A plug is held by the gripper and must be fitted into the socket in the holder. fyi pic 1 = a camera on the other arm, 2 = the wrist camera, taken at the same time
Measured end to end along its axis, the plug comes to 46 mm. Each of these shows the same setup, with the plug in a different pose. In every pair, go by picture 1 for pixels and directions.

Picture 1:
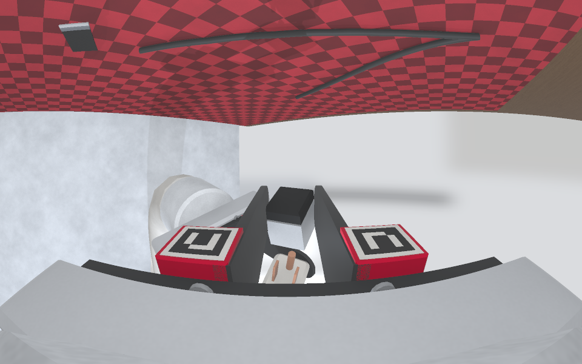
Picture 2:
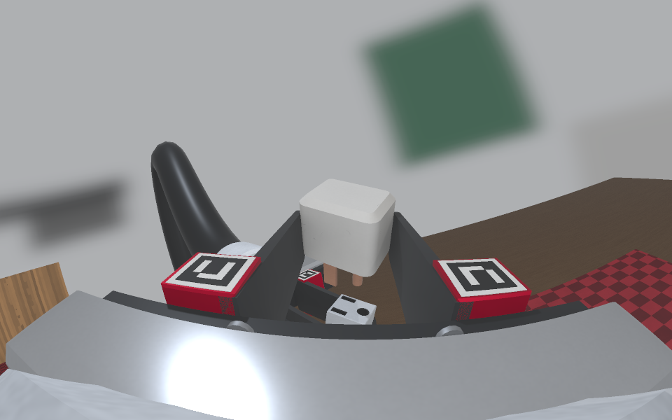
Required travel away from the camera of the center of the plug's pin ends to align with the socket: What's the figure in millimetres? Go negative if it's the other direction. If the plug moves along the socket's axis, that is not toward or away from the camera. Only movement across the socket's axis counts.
2.4
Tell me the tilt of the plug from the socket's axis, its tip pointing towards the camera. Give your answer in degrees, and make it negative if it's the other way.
6
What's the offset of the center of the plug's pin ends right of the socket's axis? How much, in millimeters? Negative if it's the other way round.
-5.6
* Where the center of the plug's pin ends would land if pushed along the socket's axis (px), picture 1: x=284, y=239

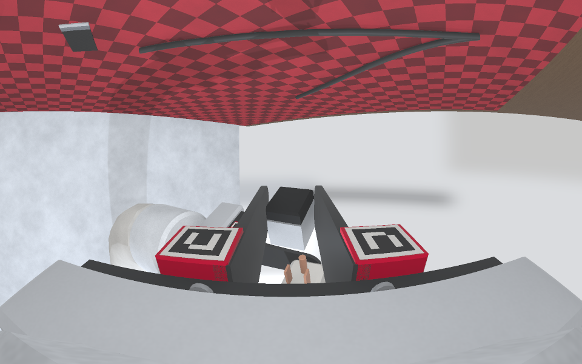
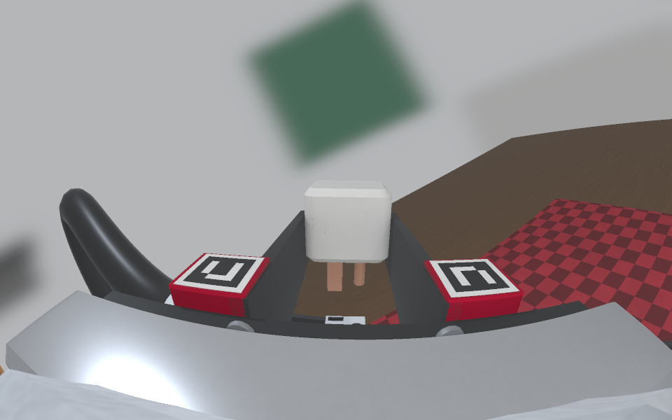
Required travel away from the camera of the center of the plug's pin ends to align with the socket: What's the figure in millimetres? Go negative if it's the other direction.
0.0
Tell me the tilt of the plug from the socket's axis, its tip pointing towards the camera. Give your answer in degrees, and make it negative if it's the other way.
0
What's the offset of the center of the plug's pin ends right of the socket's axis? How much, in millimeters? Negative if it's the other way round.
0.0
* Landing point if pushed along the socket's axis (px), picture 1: x=294, y=234

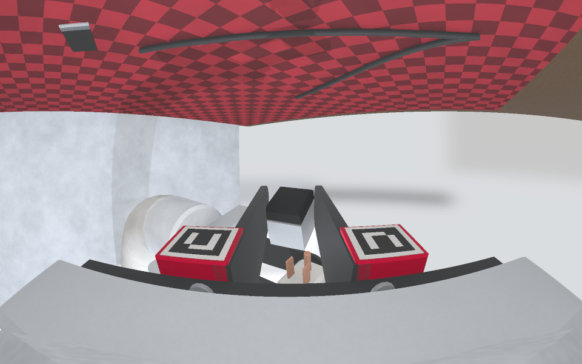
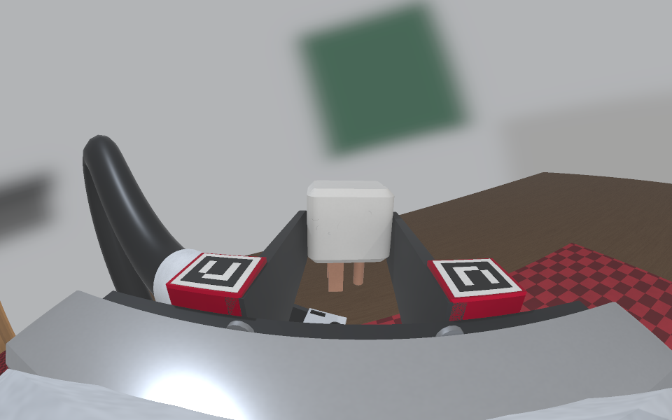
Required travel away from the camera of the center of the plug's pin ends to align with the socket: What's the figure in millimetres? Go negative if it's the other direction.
-4.9
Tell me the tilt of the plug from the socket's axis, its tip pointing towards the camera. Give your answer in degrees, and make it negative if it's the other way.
-9
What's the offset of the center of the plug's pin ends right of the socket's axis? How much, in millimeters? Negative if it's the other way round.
2.5
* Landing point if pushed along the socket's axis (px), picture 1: x=297, y=227

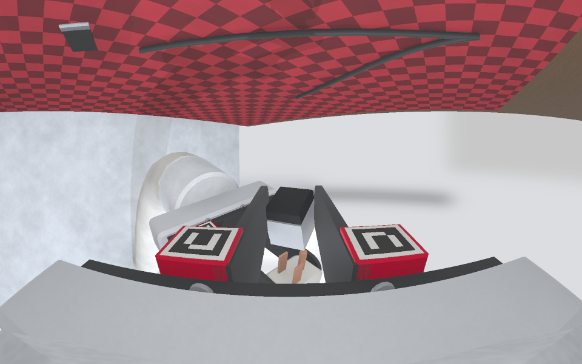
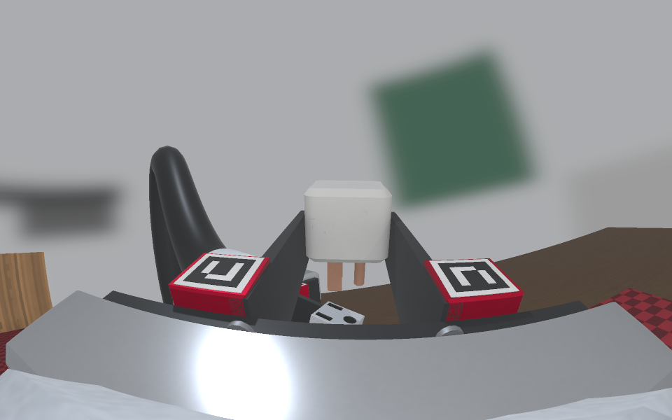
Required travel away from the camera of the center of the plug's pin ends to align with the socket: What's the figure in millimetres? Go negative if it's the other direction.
0.3
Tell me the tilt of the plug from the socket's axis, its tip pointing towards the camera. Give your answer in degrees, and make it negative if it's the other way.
-3
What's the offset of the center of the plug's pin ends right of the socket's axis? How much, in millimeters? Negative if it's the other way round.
-0.3
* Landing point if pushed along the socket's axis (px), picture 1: x=293, y=234

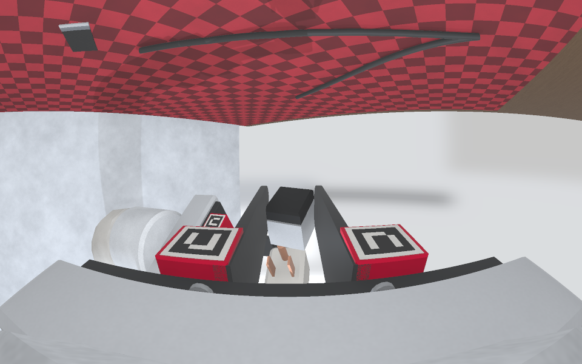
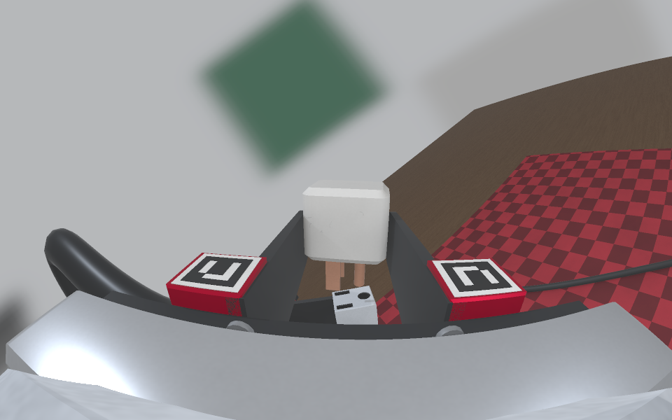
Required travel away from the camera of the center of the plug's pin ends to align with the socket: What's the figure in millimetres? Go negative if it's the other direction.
-3.0
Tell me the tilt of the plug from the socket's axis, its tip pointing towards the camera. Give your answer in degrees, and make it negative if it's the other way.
8
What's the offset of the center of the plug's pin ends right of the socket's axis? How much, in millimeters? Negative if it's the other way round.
-10.5
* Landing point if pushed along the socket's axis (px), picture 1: x=274, y=234

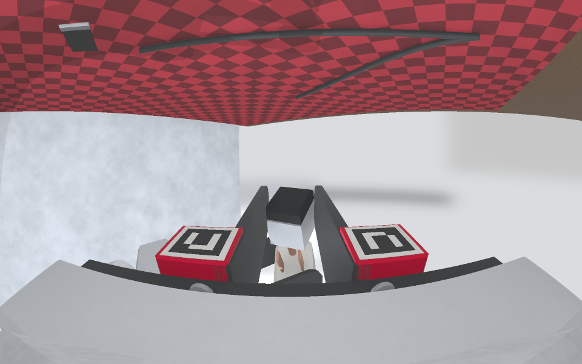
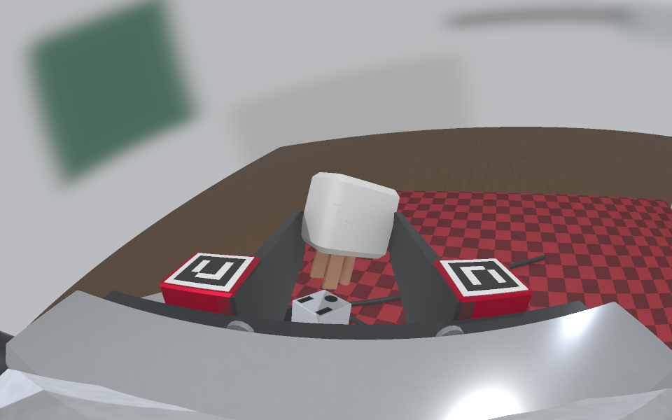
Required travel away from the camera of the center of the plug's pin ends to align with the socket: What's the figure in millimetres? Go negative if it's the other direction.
-2.3
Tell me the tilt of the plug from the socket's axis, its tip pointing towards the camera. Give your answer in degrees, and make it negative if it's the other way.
9
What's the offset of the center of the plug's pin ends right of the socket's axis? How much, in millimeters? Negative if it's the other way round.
-4.6
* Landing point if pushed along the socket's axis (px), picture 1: x=285, y=232
